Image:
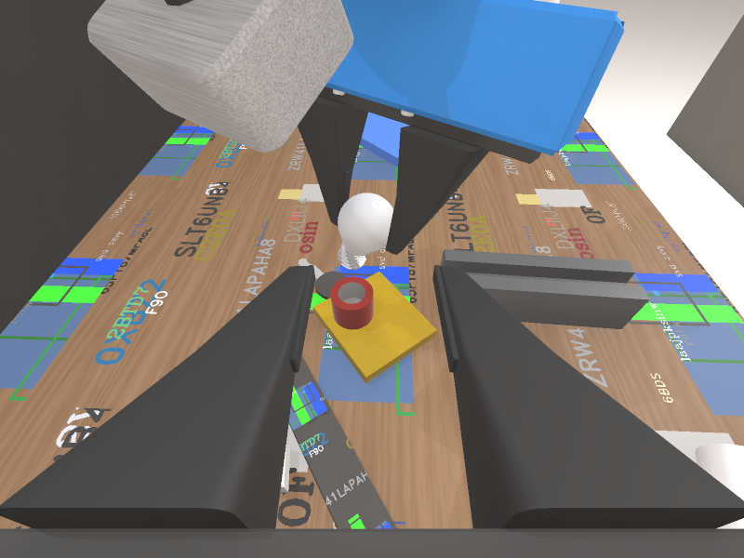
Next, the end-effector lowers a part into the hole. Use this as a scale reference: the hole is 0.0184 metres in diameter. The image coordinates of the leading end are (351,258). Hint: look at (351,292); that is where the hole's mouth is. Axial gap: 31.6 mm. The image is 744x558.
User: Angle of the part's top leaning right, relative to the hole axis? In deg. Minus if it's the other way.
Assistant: 15.6
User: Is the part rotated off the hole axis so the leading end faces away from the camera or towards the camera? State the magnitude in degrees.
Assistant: 13.8 deg away
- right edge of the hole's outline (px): (365,291)
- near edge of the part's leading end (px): (351,269)
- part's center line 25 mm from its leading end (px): (361,234)
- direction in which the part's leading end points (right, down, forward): [-0.29, 0.47, 0.84]
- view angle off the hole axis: 38.9 deg
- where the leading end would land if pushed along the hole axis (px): (353,291)
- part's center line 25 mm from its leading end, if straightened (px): (348,226)
